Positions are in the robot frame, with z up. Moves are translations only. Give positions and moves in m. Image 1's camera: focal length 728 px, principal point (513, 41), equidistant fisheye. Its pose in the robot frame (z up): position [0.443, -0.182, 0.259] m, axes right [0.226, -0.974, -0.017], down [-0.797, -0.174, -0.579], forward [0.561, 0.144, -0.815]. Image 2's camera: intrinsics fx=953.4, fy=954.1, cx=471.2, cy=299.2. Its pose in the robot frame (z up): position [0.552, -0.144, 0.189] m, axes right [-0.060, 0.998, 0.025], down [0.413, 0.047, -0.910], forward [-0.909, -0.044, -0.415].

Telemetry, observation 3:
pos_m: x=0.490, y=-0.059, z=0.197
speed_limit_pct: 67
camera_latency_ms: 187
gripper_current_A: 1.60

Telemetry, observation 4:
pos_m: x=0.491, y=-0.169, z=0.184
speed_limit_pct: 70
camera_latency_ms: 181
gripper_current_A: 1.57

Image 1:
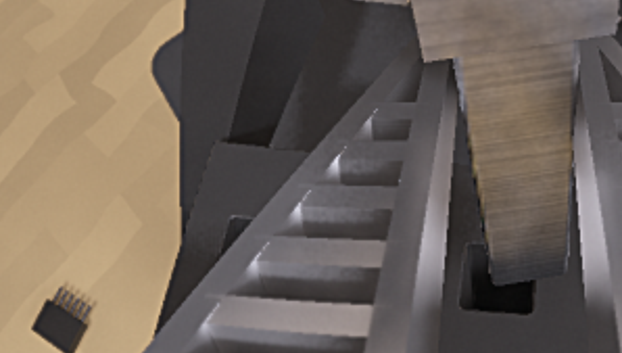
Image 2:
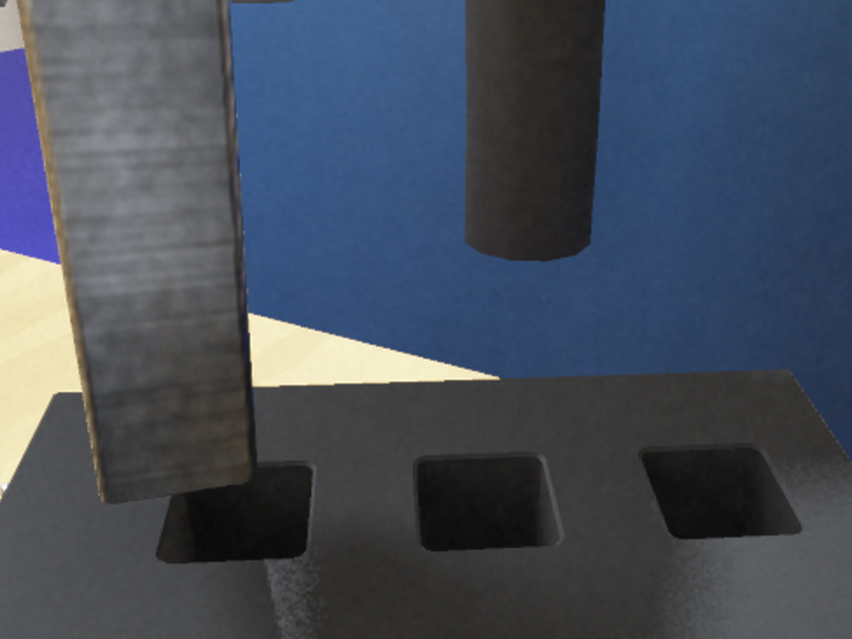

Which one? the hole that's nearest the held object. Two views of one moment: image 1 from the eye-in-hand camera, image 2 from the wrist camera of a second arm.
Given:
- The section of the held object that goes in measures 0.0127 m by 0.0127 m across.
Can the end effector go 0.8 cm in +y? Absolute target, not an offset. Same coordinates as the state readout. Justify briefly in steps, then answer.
Now at x=0.491, y=-0.169, z=0.184
Move by x=0.000, y=0.008, z=0.000
x: 0.491 + 0.000 = 0.491
y: -0.169 + 0.008 = -0.161
z: 0.184 + 0.000 = 0.184
Final answer: x=0.491, y=-0.161, z=0.184
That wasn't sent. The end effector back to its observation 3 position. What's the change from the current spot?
x=-0.001, y=0.110, z=0.013
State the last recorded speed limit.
70%
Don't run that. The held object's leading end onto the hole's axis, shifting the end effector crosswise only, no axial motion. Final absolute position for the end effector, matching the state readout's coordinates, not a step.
x=0.488, y=-0.165, z=0.184
